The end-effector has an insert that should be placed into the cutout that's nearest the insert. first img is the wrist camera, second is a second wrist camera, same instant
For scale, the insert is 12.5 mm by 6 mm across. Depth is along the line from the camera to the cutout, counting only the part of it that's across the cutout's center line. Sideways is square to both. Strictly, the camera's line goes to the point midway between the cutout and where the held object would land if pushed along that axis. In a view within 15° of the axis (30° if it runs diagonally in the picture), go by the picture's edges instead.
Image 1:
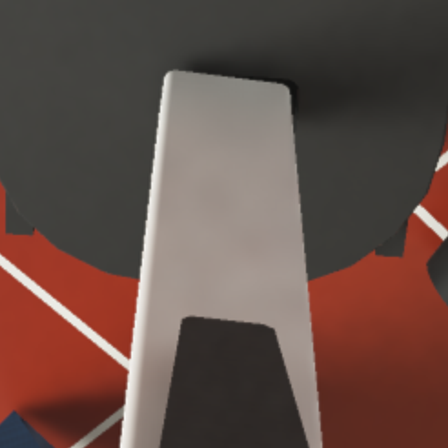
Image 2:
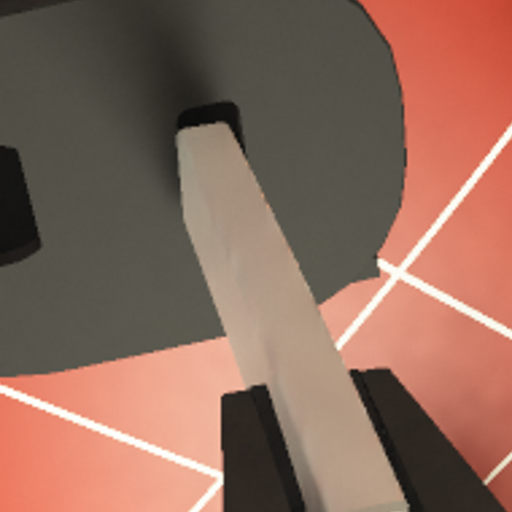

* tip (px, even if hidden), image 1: (224, 100)
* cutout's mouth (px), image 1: (231, 106)
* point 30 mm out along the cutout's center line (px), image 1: (235, 310)
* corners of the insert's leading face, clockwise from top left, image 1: (171, 71), (284, 86), (277, 127), (165, 113)
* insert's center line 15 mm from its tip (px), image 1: (223, 190)
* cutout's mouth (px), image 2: (214, 158)
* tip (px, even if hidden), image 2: (205, 172)
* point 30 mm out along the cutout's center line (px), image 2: (279, 320)
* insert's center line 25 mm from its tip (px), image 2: (262, 306)
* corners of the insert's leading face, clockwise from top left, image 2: (180, 131), (223, 124), (229, 212), (187, 219)
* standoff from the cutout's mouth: 1 mm
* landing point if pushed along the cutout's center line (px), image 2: (203, 167)
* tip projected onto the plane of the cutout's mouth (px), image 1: (224, 94)
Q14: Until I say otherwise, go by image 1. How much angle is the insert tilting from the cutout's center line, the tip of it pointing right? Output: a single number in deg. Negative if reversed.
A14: 0.8
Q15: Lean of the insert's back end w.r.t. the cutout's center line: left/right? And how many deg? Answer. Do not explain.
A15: 0.8° left
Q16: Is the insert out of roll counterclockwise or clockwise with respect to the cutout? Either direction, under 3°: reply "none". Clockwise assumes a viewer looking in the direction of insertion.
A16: clockwise
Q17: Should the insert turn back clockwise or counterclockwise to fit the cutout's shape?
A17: counterclockwise
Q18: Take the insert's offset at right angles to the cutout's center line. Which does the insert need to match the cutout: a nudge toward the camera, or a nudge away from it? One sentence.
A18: It needs a nudge away from the camera.
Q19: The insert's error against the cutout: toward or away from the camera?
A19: Toward
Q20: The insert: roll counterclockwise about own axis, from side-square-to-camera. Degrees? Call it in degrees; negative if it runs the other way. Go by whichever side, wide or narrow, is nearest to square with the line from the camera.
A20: -7.2
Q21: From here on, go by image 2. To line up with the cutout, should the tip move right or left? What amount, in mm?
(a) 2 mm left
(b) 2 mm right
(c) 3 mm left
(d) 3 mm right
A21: b
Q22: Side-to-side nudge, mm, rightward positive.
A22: 2 mm
